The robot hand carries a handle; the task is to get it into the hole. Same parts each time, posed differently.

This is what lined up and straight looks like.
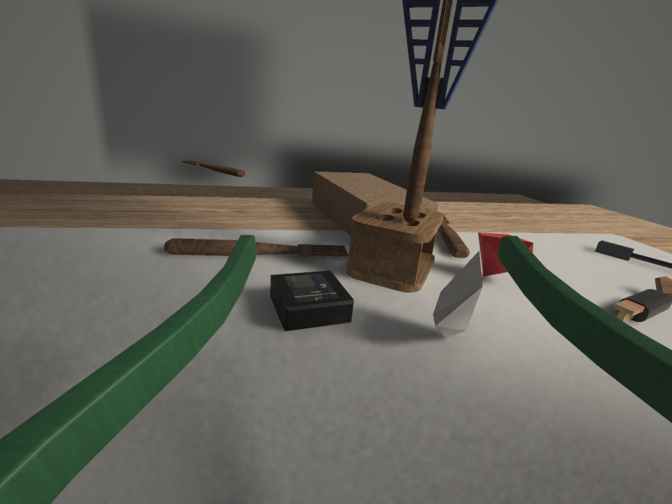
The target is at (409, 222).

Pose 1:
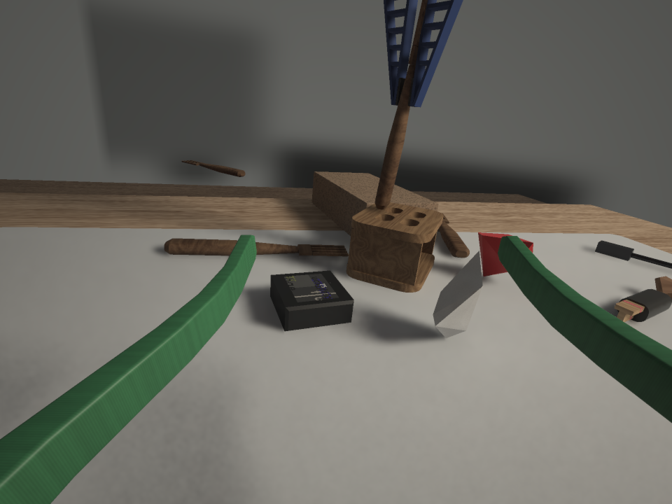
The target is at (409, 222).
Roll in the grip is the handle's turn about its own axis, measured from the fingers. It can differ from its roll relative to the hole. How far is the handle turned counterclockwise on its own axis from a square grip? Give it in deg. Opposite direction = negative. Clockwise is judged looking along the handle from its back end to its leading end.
26.3
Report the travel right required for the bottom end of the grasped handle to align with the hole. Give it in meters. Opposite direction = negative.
0.0217
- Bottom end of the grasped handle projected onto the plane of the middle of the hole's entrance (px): (380, 210)

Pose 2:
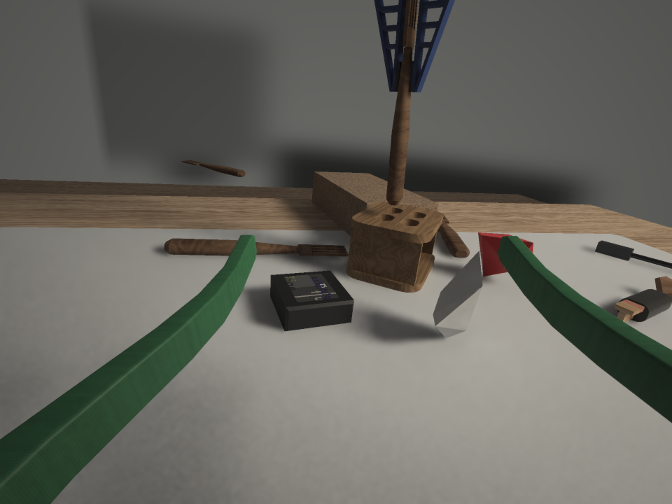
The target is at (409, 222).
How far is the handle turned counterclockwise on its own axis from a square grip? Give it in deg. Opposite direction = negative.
9.5
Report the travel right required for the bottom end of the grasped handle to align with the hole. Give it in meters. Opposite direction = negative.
0.0128
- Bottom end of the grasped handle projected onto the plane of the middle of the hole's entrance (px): (391, 216)

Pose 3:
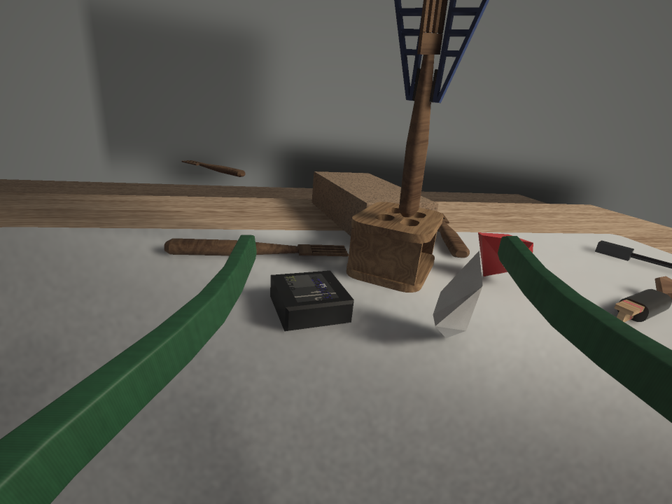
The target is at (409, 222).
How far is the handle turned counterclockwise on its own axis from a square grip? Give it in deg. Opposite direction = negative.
-23.5
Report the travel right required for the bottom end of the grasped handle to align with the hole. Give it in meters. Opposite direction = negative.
0.0020
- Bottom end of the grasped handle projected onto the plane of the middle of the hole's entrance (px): (406, 221)

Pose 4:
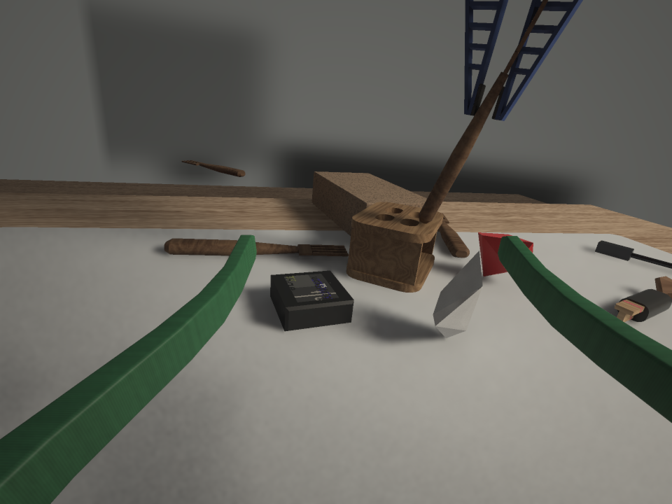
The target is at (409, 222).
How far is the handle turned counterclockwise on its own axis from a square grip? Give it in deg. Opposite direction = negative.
16.4
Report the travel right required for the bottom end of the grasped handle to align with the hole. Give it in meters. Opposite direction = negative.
-0.0088
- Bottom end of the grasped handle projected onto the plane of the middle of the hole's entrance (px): (422, 223)

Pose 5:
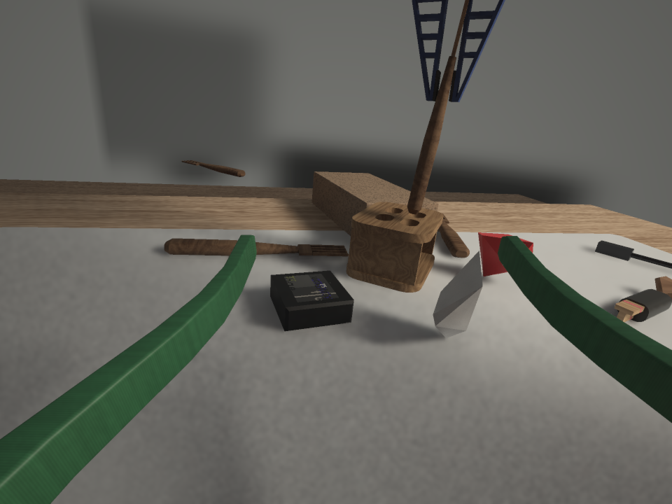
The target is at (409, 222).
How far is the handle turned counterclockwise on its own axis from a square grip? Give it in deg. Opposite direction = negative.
8.1
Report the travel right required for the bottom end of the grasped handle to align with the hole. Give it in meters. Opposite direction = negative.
-0.0010
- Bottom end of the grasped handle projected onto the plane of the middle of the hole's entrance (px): (411, 220)

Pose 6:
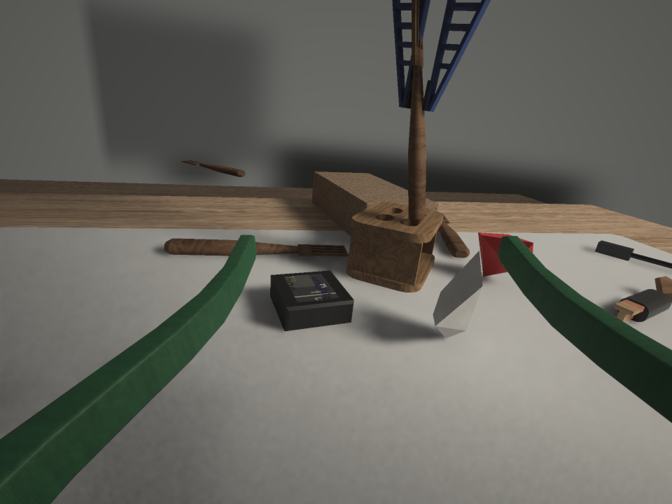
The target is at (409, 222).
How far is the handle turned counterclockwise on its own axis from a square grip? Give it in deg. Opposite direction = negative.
5.2
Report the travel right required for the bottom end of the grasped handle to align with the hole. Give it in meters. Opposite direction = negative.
-0.0047
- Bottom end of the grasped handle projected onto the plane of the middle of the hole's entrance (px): (416, 223)
